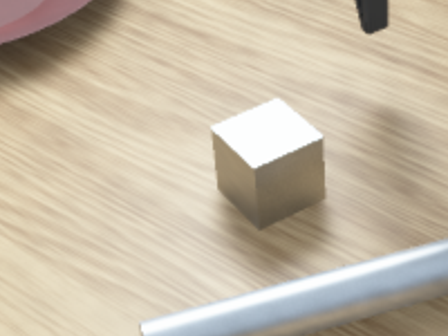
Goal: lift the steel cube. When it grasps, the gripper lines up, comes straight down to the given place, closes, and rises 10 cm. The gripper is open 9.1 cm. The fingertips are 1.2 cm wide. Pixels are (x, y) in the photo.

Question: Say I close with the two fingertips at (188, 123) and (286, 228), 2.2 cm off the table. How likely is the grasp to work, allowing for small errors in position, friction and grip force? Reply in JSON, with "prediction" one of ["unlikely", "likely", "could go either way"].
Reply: {"prediction": "likely"}
